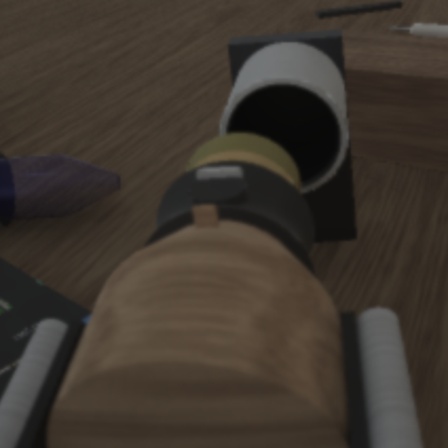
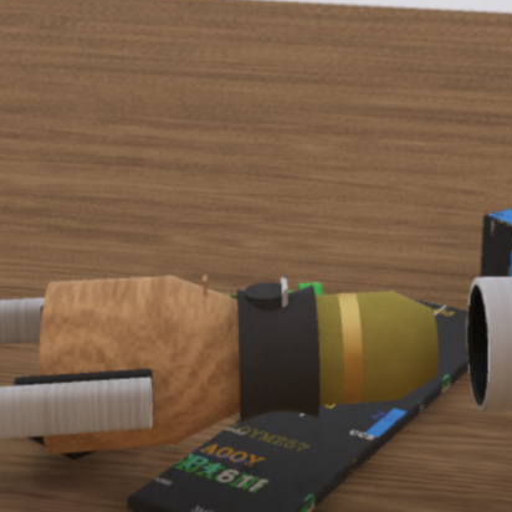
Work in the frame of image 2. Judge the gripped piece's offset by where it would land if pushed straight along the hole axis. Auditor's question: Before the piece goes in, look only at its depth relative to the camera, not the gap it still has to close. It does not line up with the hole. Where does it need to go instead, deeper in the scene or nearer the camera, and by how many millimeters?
Nearer the camera, 9 mm
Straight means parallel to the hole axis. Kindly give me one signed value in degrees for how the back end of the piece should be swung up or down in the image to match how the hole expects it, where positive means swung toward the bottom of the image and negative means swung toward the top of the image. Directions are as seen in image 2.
-2°
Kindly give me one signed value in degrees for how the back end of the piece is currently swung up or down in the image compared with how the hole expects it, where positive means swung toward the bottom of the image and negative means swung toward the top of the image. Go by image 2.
+2°
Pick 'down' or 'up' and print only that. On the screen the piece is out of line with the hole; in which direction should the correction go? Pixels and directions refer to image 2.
down
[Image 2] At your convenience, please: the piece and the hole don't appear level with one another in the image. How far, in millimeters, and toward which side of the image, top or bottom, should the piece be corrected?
Toward the bottom, 1 mm
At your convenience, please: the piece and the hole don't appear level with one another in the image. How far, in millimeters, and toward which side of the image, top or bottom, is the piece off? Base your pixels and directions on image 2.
Toward the top, 1 mm
